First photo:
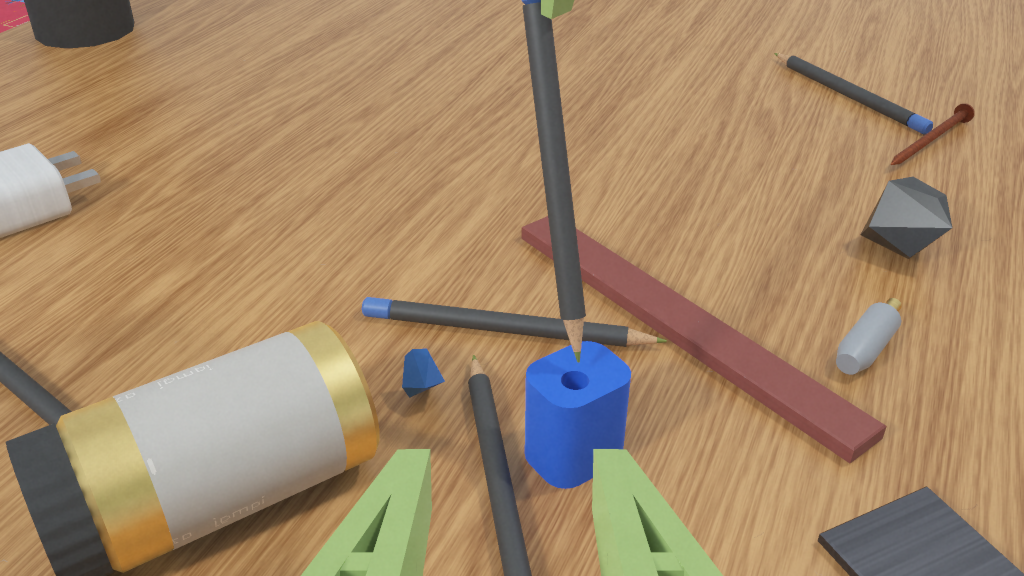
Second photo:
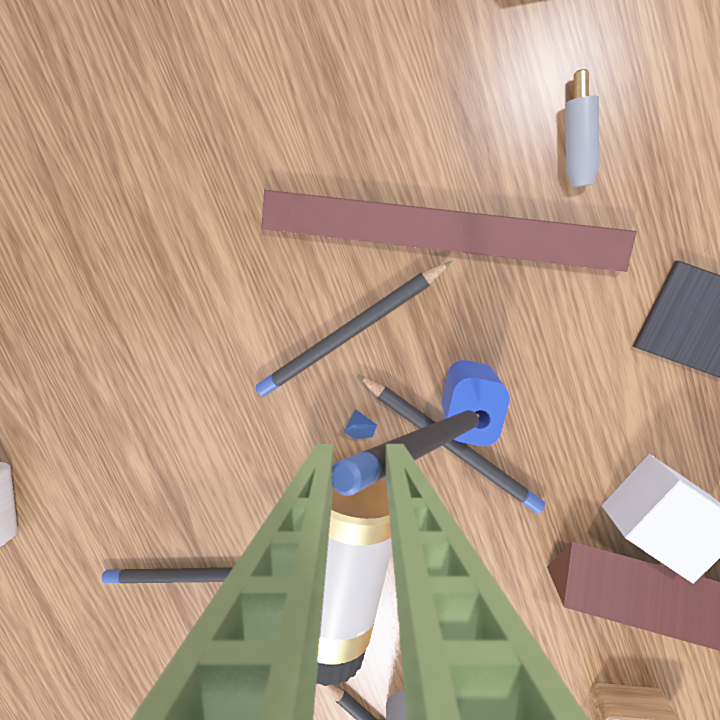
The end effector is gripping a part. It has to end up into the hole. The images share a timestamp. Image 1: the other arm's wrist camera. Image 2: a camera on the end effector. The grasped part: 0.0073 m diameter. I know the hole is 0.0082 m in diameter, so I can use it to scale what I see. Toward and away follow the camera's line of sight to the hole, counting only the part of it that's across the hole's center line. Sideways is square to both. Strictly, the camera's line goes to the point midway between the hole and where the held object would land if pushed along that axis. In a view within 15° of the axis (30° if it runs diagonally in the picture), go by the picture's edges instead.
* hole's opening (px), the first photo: (575, 380)
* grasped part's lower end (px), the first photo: (578, 362)
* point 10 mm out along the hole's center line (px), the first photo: (576, 353)
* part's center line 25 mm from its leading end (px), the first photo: (568, 278)
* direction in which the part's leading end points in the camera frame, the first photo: [0.13, 0.97, 0.22]
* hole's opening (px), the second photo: (480, 419)
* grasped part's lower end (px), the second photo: (478, 415)
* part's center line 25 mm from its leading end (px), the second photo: (460, 423)
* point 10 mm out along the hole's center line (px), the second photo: (483, 428)
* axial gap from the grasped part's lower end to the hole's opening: 4 mm
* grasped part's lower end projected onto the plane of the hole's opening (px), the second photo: (476, 412)
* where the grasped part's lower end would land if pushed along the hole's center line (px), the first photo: (578, 372)
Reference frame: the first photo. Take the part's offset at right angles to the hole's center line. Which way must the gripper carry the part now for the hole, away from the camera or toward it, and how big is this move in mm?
Toward the camera, 3 mm.
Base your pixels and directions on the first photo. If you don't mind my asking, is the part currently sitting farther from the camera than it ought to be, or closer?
farther
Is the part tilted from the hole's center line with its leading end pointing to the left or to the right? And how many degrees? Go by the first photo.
right, 10°
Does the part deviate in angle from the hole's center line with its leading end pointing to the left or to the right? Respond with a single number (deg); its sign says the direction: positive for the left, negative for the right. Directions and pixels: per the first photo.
-10
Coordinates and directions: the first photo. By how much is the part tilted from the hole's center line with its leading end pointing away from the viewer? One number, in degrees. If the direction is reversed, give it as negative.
-22
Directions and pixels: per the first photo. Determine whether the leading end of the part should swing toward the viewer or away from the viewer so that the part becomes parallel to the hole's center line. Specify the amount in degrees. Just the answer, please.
away, 22°
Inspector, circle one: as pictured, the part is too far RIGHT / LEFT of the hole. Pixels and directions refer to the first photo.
Right
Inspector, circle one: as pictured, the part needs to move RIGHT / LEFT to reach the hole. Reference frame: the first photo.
Left
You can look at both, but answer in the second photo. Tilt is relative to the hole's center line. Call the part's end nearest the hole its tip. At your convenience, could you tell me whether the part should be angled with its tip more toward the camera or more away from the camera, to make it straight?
Toward
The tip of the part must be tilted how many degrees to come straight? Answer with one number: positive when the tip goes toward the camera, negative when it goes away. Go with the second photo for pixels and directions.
+19°
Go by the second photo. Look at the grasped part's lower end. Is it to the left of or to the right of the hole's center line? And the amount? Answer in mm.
0 mm
